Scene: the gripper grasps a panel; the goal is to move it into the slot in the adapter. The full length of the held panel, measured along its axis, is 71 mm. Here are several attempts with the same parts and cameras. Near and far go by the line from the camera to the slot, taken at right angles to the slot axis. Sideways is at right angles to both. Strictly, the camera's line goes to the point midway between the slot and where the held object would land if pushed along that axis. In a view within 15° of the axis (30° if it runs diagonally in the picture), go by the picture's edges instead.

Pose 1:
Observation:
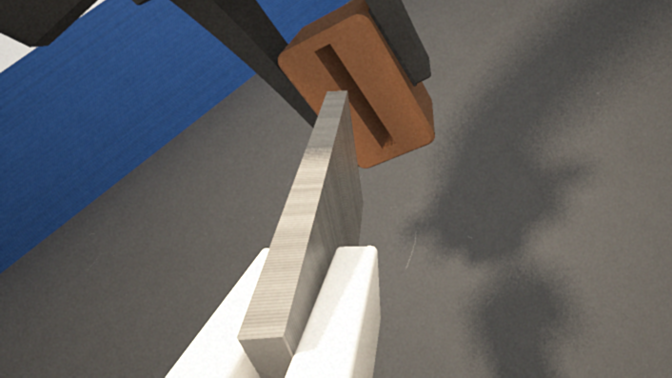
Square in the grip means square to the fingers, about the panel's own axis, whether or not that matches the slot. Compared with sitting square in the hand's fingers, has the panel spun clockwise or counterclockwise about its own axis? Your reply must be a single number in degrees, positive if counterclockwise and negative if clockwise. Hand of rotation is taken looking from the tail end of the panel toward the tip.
0.0
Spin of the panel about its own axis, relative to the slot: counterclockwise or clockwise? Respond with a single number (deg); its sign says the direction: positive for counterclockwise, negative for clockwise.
-25.6
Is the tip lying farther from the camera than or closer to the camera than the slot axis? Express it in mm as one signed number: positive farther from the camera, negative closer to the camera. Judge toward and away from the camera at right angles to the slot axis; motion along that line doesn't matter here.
7.5
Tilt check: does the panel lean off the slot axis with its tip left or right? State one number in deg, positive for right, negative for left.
-2.1
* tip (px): [347, 153]
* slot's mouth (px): [358, 101]
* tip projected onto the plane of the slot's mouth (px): [356, 118]

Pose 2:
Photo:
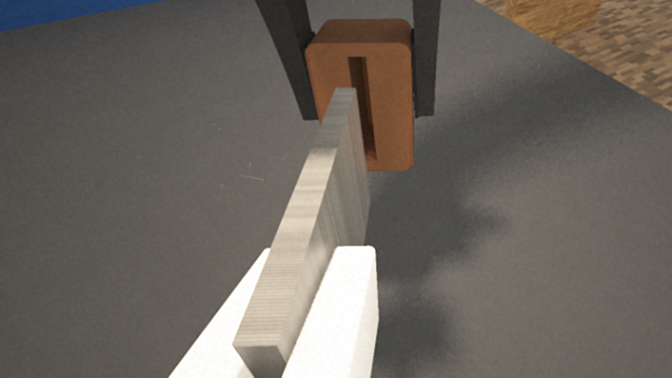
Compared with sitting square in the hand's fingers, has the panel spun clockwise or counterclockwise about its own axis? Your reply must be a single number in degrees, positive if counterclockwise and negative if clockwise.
0.0
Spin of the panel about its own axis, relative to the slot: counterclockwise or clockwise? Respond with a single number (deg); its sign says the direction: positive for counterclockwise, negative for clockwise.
0.0
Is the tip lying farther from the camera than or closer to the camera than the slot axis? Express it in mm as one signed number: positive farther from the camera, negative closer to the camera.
0.0
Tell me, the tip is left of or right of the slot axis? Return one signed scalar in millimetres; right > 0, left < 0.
0.0
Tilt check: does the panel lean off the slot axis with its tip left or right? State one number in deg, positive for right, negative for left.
0.0
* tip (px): [355, 150]
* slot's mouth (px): [363, 113]
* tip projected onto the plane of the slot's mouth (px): [363, 113]

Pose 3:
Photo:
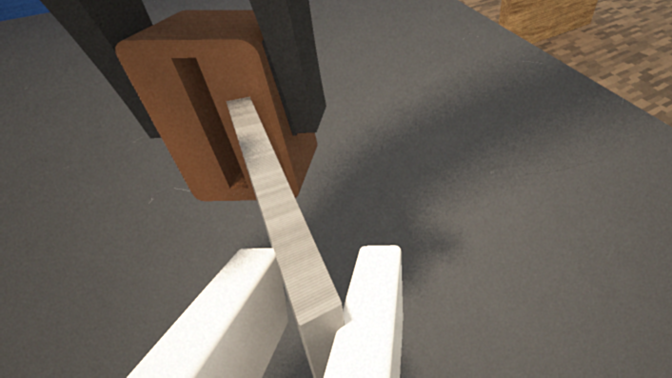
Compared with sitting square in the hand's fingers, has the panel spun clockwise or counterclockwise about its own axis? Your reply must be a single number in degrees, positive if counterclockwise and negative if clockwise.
-3.2
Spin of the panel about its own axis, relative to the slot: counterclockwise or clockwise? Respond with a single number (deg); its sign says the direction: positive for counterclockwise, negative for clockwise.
-3.1
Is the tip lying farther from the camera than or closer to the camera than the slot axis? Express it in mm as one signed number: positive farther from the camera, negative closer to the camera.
1.8
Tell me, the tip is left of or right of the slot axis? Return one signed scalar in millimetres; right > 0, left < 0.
14.9
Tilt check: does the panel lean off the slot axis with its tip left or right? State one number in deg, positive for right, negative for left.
-22.9
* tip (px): [256, 164]
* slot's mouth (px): [215, 131]
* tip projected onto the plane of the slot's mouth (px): [259, 159]

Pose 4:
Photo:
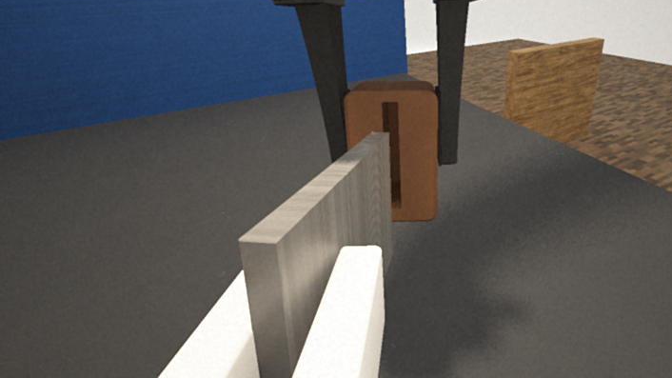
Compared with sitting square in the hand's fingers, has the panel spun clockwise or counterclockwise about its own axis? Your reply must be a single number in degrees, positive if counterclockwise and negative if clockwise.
-0.2
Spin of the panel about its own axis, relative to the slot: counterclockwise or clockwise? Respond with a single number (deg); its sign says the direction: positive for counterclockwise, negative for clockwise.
0.0
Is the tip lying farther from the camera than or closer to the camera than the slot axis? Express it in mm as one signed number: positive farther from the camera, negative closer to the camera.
6.1
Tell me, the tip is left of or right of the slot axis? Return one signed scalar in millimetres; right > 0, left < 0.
-0.5
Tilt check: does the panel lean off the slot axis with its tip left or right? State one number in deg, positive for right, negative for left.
8.7
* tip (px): [382, 195]
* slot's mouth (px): [392, 157]
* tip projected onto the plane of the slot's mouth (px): [388, 171]

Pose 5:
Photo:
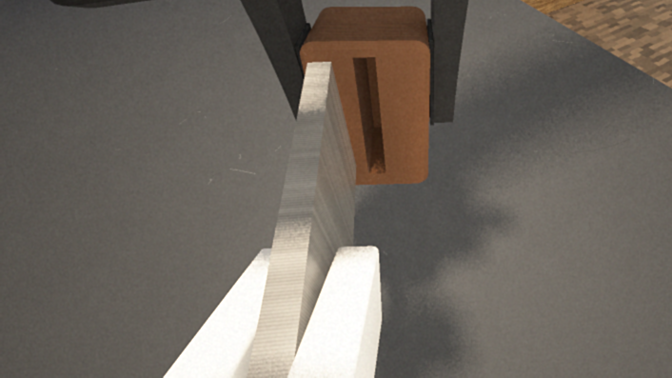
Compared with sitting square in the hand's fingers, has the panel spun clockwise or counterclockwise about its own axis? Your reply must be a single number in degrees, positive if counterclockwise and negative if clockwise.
-0.5
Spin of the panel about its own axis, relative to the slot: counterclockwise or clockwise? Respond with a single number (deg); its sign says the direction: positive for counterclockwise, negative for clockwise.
0.3
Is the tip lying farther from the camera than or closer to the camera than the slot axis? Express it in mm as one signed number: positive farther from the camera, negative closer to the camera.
-1.2
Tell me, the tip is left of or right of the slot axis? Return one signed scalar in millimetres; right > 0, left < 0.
-10.8
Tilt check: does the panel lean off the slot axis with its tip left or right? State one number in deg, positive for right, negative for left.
-5.9
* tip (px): [336, 122]
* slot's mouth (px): [371, 123]
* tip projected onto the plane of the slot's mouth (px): [338, 113]

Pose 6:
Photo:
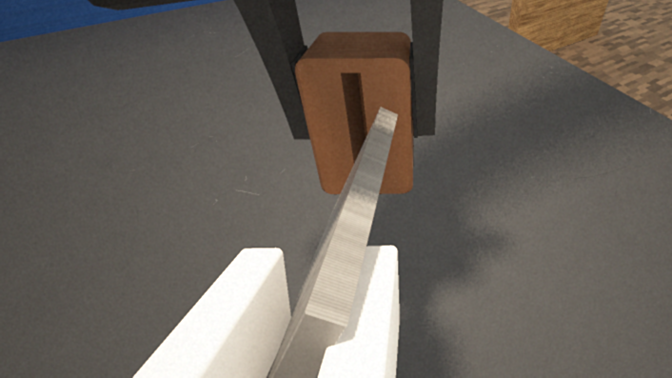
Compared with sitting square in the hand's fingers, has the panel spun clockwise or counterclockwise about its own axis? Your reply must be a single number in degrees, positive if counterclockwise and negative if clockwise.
-26.2
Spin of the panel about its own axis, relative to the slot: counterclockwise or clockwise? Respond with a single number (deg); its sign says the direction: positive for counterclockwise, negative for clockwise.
-26.0
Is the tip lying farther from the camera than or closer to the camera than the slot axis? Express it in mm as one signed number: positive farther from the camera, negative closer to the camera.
5.3
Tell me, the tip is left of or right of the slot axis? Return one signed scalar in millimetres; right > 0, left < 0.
4.1
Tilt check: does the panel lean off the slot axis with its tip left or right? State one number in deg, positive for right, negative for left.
4.0
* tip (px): [362, 166]
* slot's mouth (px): [358, 133]
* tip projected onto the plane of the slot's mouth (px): [366, 147]

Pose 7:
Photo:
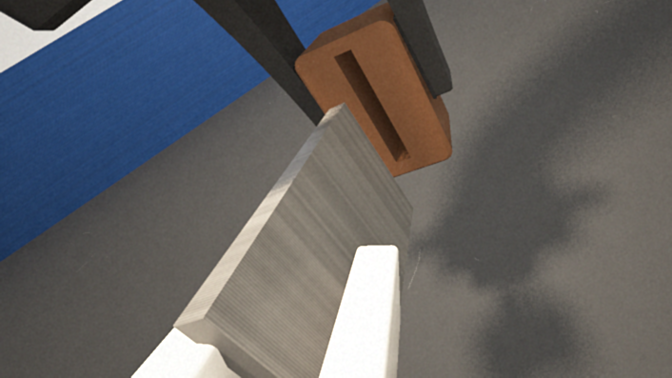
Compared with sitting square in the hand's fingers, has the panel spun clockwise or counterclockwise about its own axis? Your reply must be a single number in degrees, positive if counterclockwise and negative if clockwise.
26.4
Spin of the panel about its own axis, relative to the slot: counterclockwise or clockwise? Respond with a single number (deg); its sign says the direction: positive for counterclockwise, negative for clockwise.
3.3
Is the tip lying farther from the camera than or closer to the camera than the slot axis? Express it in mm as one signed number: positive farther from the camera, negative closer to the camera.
11.1
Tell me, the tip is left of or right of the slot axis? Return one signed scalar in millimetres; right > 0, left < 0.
3.7
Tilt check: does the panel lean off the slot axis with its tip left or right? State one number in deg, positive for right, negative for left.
3.7
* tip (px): [374, 162]
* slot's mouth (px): [375, 111]
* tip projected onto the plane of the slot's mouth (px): [379, 139]
